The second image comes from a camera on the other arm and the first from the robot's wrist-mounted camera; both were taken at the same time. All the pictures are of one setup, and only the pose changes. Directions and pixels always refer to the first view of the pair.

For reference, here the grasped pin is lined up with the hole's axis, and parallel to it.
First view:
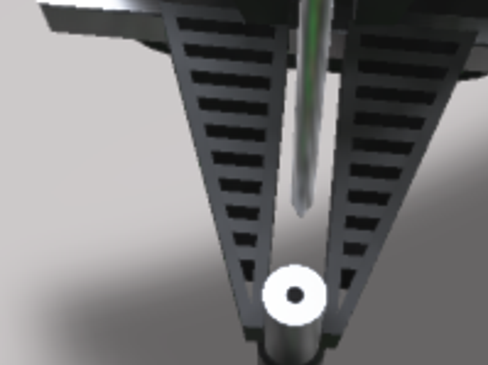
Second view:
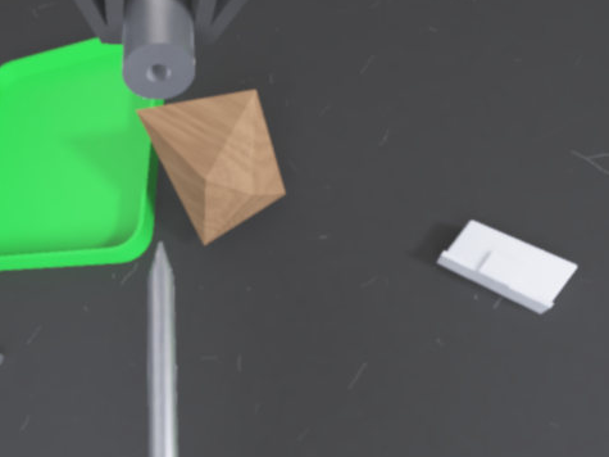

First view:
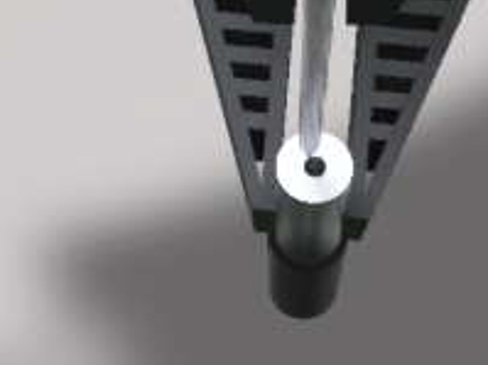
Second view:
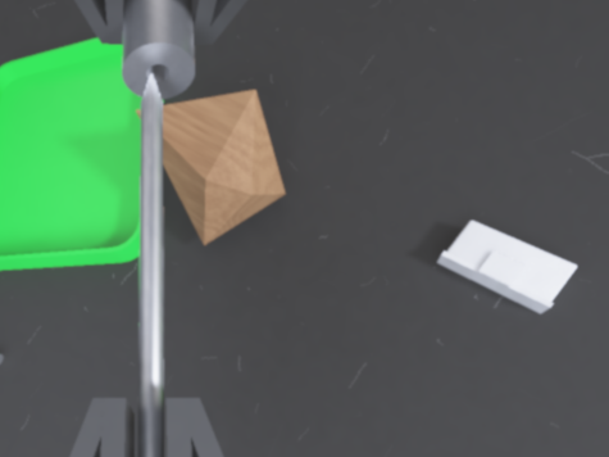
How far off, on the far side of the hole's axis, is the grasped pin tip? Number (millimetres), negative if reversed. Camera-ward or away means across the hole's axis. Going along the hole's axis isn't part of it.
+1.0

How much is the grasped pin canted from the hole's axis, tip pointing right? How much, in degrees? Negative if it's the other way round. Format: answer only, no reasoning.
0.0

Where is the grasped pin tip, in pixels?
[308, 155]

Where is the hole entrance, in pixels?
[314, 166]

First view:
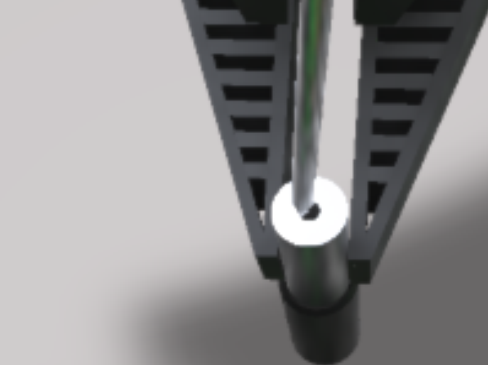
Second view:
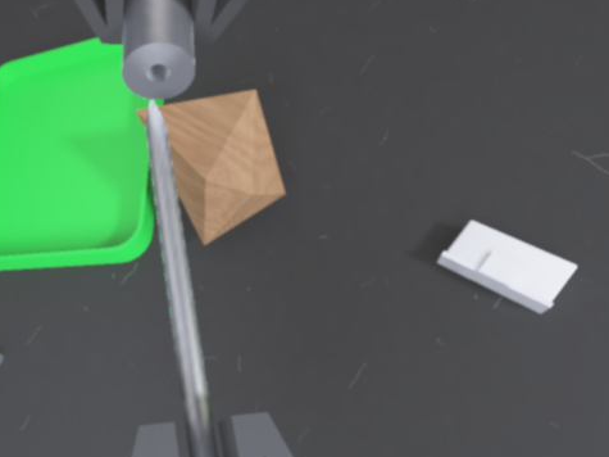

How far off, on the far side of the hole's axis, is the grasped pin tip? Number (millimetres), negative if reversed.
-2.3

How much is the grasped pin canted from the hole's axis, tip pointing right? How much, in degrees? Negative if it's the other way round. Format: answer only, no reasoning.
-6.3

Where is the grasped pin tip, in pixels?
[300, 216]

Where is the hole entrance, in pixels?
[309, 211]

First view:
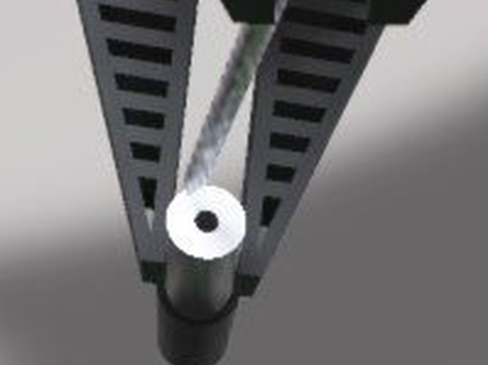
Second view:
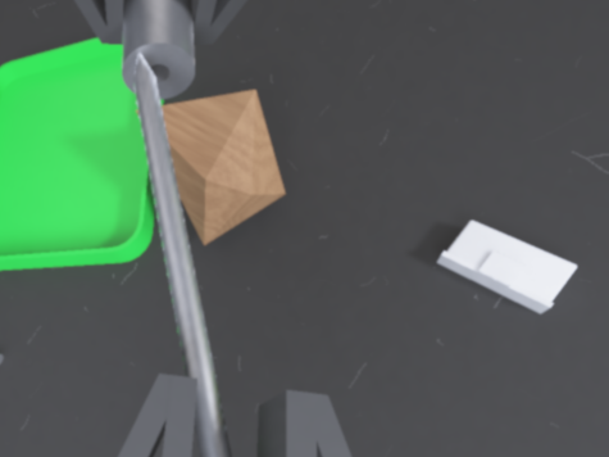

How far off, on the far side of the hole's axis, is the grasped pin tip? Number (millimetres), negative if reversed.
+3.7

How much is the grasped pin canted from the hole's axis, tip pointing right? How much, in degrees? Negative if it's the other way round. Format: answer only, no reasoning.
-8.7

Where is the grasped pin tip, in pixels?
[188, 194]

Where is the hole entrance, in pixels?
[206, 221]

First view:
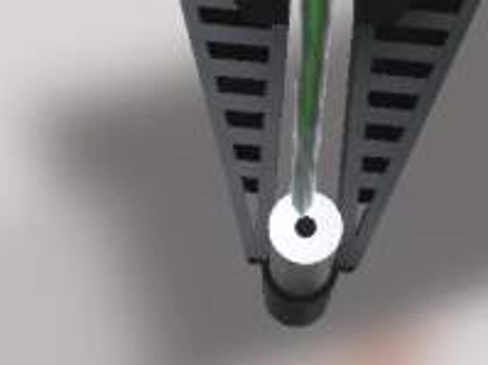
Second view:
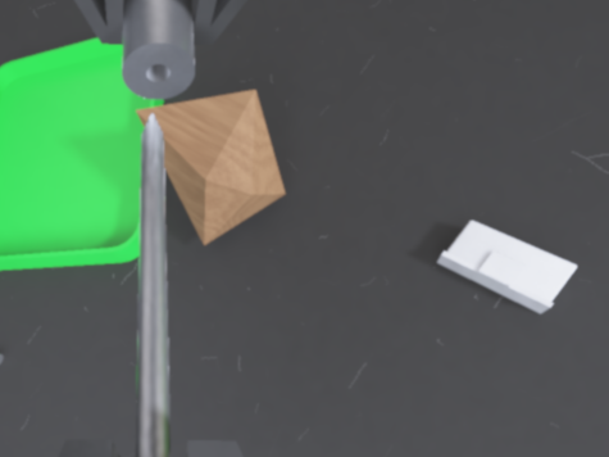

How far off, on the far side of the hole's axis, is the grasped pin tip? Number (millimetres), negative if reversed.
-0.6

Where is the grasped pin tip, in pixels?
[300, 216]

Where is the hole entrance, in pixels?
[305, 227]
